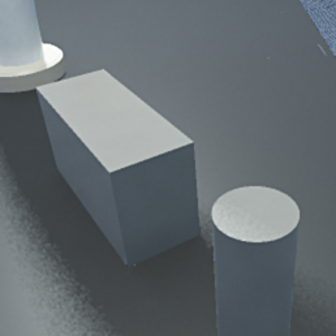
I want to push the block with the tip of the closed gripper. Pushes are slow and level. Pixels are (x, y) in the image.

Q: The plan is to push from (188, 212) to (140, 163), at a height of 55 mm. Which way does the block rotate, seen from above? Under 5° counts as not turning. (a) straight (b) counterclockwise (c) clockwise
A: a
